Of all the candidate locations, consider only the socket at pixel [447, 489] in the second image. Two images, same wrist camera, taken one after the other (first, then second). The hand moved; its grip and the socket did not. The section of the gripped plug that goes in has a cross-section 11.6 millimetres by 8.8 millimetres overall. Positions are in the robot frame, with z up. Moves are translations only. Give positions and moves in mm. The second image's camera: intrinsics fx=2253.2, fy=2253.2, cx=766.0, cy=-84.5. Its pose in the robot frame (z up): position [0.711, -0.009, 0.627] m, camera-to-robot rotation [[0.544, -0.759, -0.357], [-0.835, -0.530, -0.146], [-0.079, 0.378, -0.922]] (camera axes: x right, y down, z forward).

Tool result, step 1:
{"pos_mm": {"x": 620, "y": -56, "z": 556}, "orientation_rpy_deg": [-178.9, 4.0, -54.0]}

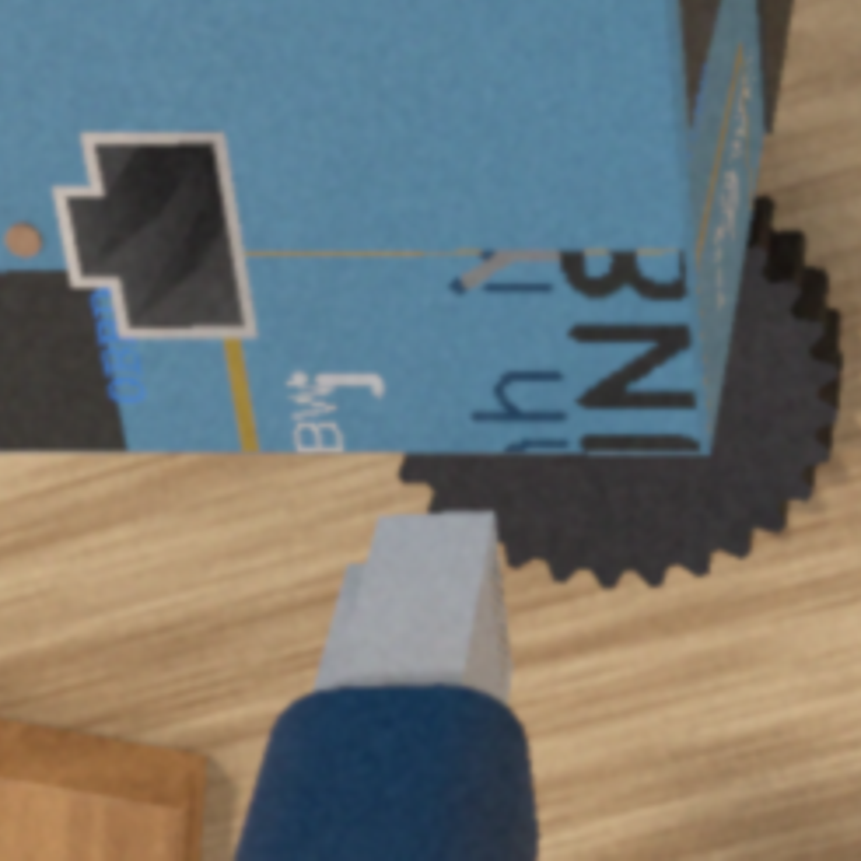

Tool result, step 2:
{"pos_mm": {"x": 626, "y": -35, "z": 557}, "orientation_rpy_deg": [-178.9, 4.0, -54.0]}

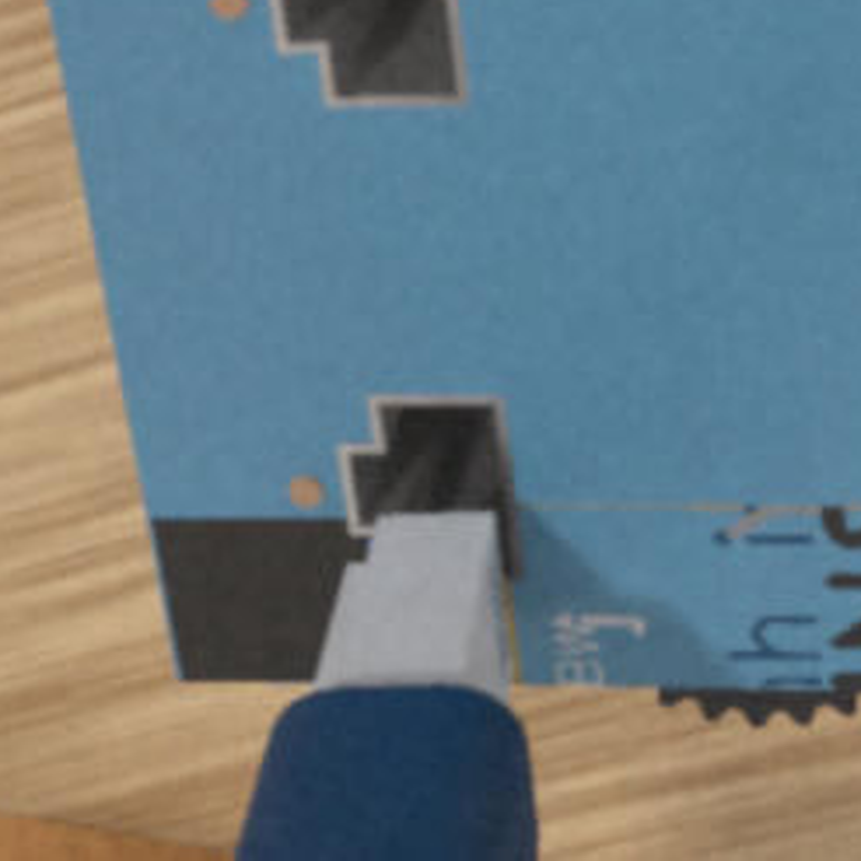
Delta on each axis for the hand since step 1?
{"x": 6, "y": 21, "z": 1}

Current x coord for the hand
626

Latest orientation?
[-178.9, 4.0, -54.0]

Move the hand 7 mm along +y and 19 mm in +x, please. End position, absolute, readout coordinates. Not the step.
{"x": 645, "y": -28, "z": 557}

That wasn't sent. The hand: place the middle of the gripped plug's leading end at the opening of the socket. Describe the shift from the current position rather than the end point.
{"x": 4, "y": 3, "z": -3}
